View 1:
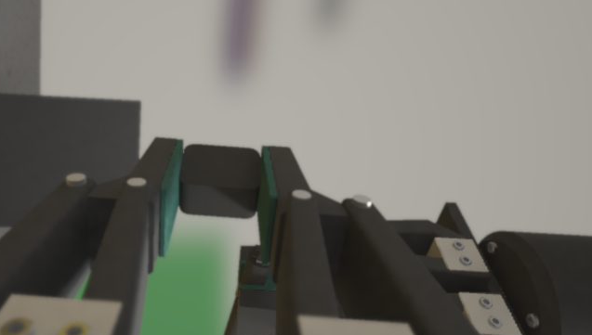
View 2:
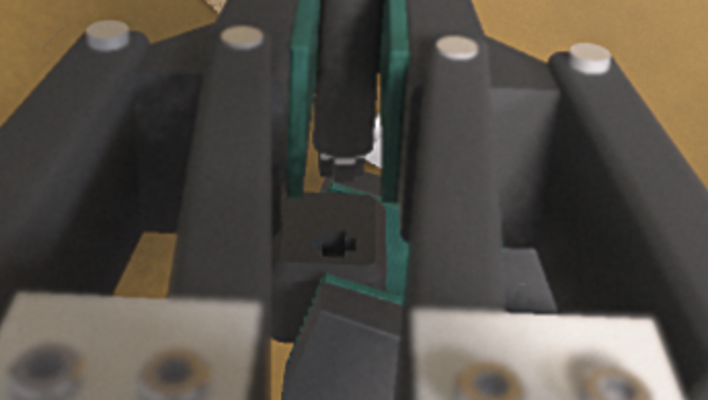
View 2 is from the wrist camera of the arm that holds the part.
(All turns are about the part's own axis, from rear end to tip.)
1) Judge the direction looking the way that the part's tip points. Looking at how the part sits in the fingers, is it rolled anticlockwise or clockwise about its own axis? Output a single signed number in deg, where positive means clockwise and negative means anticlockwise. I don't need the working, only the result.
-10
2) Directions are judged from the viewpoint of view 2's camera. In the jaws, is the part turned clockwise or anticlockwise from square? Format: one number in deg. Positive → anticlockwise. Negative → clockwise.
10
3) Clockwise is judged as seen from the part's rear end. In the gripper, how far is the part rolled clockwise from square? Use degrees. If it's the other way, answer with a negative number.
-10
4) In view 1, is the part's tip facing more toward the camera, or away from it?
toward
